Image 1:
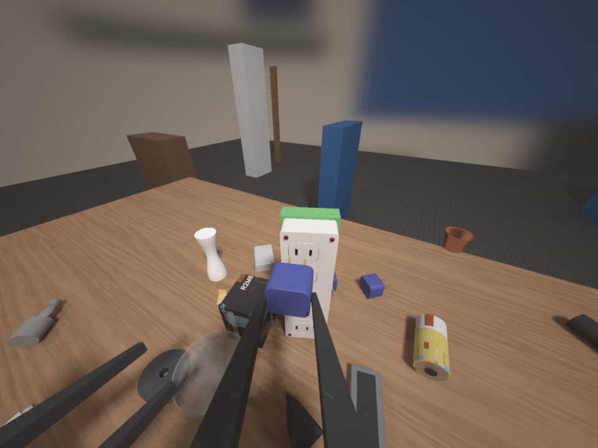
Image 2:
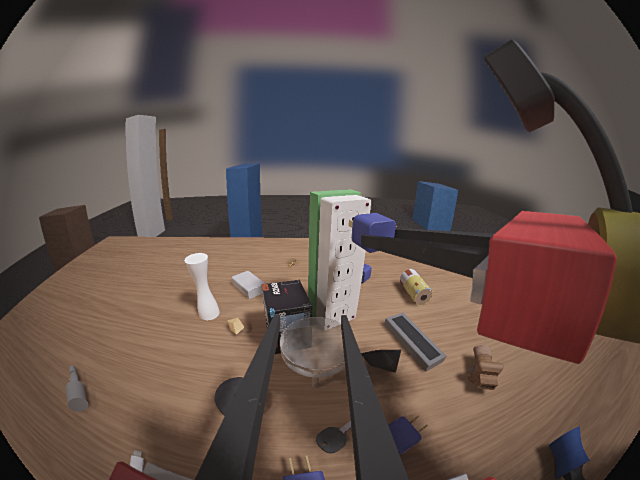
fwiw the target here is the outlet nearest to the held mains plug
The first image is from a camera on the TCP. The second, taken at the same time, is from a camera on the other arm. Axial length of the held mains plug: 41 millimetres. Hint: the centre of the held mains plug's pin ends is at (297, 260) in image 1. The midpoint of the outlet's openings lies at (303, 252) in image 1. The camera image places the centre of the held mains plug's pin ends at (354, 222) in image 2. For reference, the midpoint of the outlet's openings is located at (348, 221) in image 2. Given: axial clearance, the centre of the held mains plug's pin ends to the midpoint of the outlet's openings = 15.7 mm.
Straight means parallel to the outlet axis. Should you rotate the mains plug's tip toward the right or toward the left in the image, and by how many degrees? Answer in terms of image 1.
Toward the left, 5°
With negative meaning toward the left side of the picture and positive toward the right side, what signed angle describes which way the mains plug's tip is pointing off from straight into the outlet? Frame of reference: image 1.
+5°
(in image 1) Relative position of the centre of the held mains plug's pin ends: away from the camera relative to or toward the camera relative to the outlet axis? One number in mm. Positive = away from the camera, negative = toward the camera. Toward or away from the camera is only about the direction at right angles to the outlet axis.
-4.1
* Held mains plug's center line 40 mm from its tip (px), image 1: (287, 302)
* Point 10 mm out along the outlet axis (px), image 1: (302, 260)
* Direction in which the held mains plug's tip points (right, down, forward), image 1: [0.16, -0.53, 0.83]
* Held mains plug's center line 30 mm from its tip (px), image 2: (373, 232)
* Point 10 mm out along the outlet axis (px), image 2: (354, 224)
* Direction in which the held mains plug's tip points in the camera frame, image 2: [-0.43, -0.35, 0.83]
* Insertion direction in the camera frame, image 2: [-0.50, -0.34, 0.79]
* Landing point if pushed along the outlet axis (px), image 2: (345, 217)
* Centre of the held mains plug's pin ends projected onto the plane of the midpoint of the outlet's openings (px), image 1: (298, 248)
